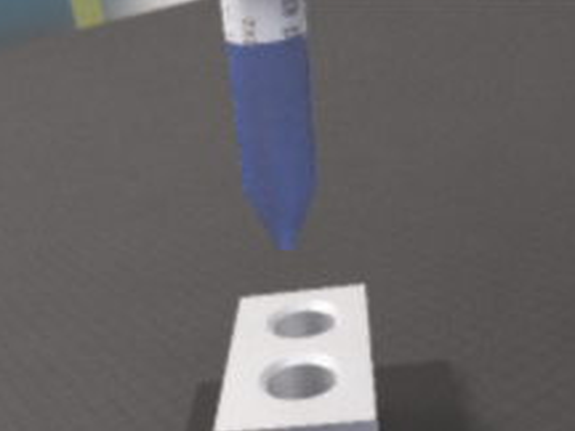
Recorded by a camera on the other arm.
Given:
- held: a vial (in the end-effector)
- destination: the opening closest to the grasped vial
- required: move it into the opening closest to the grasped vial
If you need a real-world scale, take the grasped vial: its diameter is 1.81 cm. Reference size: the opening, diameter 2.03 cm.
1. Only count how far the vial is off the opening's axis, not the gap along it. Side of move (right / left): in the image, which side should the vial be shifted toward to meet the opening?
Left
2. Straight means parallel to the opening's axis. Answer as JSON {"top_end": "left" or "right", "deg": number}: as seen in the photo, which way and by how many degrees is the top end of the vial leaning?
{"top_end": "right", "deg": 3}
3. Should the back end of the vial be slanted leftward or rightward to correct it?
It should be slanted leftward.
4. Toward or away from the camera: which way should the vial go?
Toward the camera
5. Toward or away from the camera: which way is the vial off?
Away from the camera
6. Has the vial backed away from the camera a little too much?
Yes
